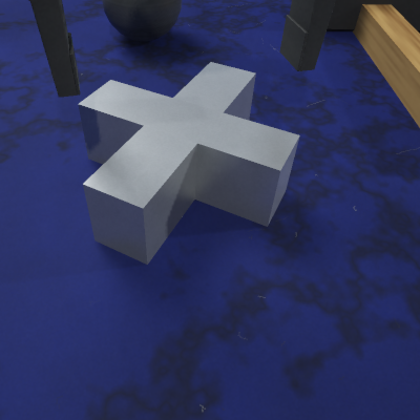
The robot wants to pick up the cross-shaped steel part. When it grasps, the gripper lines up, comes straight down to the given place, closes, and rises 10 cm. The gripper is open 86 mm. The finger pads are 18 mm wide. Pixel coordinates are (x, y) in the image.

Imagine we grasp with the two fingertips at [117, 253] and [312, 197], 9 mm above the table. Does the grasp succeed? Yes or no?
No
